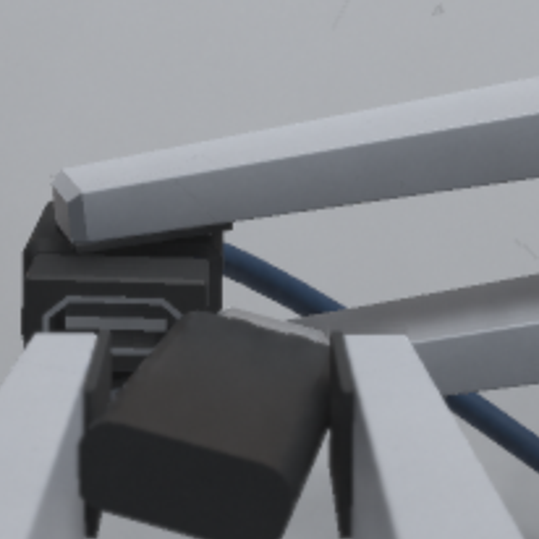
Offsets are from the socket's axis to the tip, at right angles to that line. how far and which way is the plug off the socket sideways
16.9 mm right
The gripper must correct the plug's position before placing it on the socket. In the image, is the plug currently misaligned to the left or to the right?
To the right
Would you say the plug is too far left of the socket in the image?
No
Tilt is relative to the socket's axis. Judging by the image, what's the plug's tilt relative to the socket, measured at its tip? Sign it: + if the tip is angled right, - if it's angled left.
11°
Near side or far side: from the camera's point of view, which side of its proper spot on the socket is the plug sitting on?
Near side
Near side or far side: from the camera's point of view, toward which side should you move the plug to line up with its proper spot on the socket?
Far side
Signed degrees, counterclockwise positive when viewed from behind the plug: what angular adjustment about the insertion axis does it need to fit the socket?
+11
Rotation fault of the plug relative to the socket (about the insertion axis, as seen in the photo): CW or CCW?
CW
